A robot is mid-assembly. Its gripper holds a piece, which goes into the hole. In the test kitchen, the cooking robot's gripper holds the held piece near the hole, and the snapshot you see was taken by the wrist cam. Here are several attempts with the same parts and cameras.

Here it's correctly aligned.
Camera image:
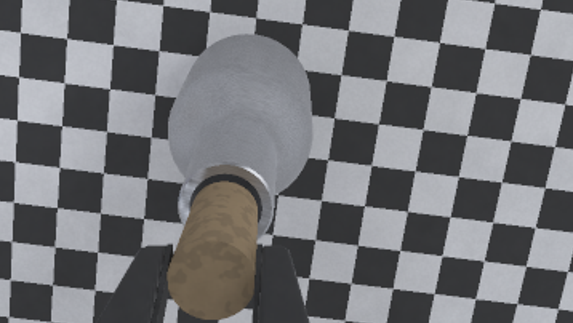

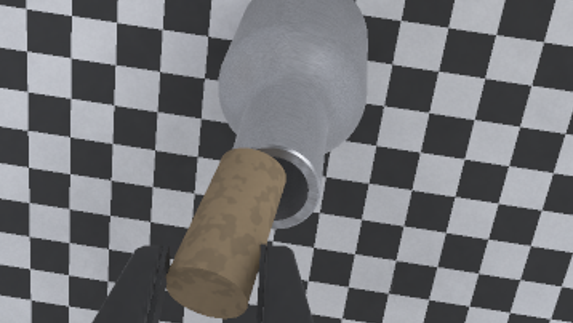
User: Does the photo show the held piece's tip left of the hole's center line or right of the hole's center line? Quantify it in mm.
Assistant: Left, 3.8 mm
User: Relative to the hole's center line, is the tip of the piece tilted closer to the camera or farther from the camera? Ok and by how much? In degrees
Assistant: Closer, 21°
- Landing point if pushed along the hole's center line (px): (254, 165)

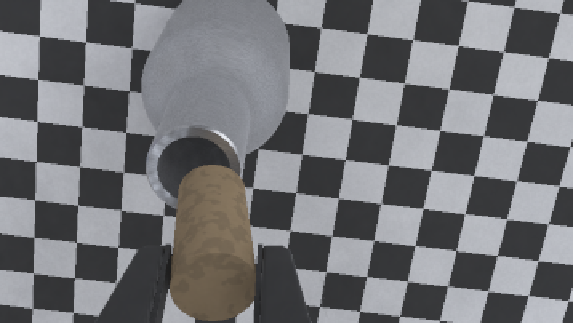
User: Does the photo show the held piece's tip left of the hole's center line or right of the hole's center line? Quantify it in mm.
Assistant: Right, 3.9 mm
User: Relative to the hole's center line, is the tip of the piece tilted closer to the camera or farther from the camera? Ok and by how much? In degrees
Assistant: Closer, 6°
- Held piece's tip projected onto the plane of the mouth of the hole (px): (213, 186)

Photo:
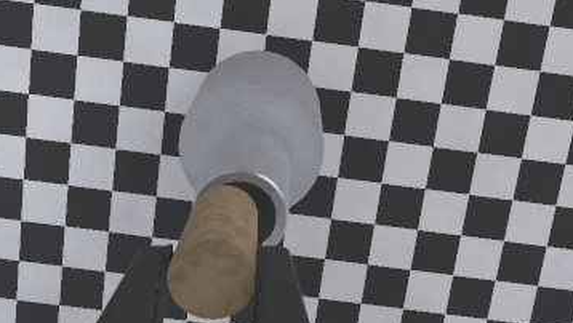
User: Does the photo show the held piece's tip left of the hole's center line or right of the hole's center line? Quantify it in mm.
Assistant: Left, 2.5 mm
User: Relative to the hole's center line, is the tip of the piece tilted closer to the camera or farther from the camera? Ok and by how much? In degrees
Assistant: 0°
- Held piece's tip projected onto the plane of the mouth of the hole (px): (225, 215)
